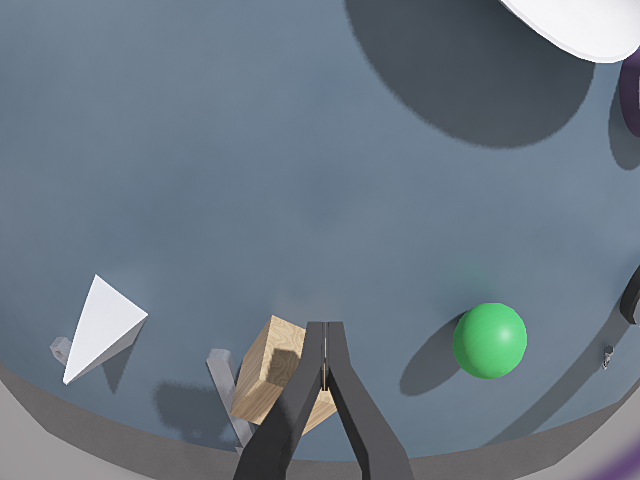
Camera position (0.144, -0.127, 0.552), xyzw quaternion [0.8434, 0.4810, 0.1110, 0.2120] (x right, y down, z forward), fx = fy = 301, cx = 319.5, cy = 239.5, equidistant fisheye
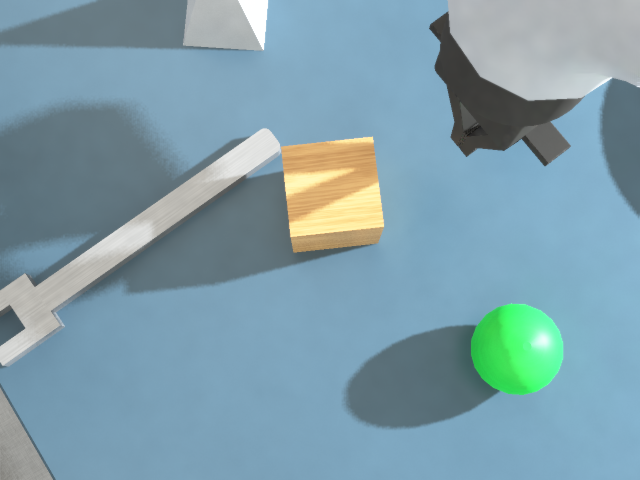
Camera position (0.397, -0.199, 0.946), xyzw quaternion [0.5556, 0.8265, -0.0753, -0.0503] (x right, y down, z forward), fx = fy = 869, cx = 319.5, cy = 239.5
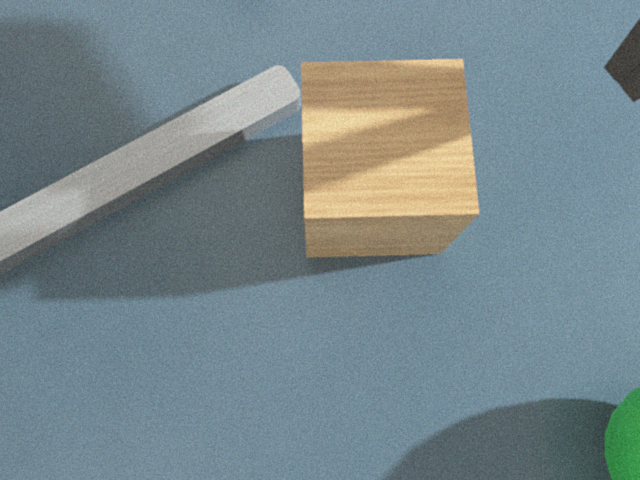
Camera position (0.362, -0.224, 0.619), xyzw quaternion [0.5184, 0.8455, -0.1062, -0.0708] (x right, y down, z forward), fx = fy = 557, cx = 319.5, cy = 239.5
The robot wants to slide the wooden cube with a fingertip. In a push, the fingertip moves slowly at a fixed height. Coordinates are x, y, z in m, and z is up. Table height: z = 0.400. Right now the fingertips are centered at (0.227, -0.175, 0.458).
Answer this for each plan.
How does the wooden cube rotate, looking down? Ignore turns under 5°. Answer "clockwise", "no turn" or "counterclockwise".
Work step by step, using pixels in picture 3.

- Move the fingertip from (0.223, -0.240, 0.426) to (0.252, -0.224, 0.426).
Center of mass: (377, 167)
Path: (436, 44) to (443, 120)
Looking along the push, its line passes 0.026 m left of the center of mass.
Pushing on the left turns it clockwise.
Answer: clockwise
